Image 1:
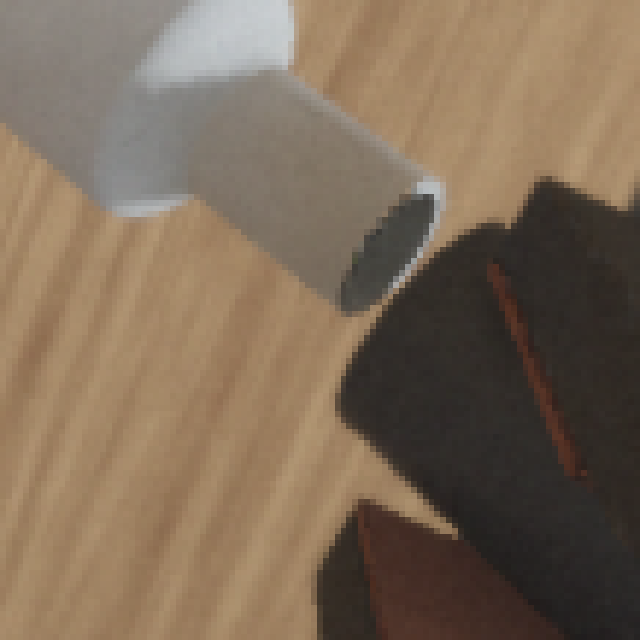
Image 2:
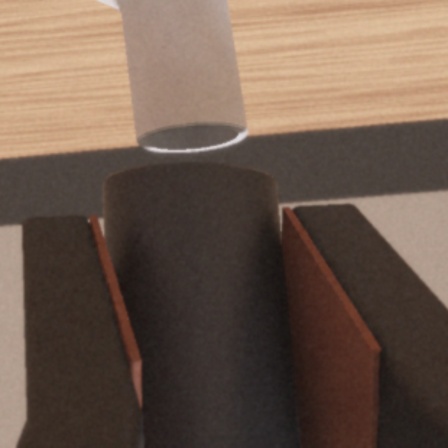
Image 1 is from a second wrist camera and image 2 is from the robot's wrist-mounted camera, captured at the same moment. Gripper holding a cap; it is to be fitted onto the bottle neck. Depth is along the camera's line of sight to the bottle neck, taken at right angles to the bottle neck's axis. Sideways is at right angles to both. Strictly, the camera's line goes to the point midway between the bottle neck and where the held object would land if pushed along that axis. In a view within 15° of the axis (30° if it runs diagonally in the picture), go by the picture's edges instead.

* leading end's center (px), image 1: (420, 318)
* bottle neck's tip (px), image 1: (394, 249)
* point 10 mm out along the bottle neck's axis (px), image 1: (507, 336)
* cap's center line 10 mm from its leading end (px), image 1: (534, 421)
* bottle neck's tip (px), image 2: (192, 138)
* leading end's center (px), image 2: (188, 181)
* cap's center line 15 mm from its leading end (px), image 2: (197, 336)
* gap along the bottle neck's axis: 5.2 mm
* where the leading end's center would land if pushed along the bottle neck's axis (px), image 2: (181, 131)
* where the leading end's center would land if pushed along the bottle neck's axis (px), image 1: (362, 273)
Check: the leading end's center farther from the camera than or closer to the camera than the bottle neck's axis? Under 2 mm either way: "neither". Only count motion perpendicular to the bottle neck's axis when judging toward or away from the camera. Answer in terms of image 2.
closer
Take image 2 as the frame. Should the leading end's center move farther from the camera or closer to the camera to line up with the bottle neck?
farther
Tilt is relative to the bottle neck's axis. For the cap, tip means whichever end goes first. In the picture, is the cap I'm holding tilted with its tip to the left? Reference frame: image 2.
No
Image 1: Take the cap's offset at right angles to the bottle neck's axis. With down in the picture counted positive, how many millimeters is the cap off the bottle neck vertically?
2.7 mm
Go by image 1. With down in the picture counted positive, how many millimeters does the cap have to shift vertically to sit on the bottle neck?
-2.7 mm
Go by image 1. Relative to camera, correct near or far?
Far
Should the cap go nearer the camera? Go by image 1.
No
